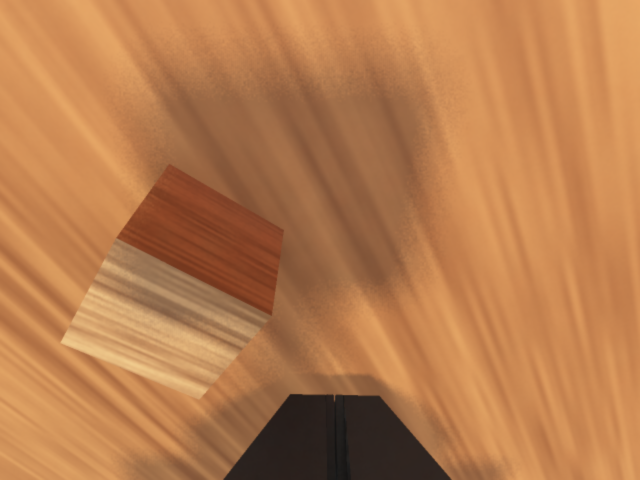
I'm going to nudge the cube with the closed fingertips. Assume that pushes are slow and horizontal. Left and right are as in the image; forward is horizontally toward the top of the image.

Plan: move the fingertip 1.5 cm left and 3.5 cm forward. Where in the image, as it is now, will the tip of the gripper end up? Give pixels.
(250, 268)

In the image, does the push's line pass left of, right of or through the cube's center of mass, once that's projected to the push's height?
Right of it

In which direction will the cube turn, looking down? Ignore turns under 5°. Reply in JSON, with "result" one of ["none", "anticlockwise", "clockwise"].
{"result": "anticlockwise"}
